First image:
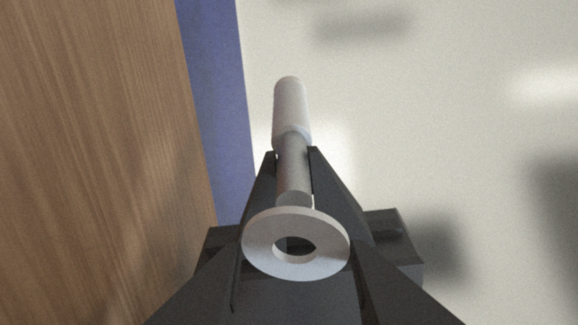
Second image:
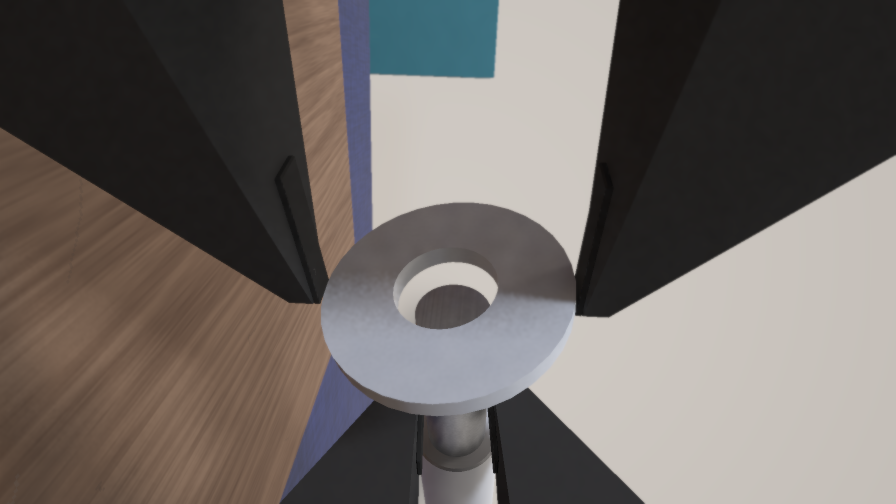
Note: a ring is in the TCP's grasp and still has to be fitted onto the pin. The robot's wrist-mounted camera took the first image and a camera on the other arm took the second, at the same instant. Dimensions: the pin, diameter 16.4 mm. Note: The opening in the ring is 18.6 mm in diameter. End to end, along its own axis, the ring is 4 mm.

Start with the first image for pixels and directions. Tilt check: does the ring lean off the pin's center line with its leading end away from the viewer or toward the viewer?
toward
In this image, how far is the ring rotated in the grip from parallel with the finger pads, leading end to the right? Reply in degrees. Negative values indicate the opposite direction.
6.7
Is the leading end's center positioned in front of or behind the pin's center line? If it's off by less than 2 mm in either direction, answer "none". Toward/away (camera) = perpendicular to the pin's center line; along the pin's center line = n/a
behind
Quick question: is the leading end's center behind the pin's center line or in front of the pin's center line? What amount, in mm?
behind, 8.8 mm
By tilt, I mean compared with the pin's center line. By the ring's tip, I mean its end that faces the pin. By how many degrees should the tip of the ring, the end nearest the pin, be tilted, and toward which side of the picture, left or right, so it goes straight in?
6.7° to the left
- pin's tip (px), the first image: (294, 204)
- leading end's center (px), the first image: (295, 242)
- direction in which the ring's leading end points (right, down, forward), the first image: [0.10, -0.62, 0.78]
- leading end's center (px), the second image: (448, 299)
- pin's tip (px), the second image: (453, 312)
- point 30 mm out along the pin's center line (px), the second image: (449, 199)
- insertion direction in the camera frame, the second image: [0.03, 0.73, 0.68]
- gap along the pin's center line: 14.1 mm
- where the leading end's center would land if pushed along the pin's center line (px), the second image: (450, 346)
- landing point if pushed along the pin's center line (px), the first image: (294, 218)
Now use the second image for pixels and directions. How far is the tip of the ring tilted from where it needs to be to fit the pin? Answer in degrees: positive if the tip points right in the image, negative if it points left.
+7.0°
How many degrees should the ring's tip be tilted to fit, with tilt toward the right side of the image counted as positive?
-7.0°
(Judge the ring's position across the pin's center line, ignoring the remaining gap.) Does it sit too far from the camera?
No.
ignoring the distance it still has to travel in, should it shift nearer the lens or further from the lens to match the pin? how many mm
further from the lens, 8.7 mm
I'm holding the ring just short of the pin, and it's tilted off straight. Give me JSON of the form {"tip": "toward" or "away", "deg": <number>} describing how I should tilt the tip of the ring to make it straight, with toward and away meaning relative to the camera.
{"tip": "toward", "deg": 2.3}
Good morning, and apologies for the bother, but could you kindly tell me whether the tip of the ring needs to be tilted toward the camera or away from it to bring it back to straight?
Toward
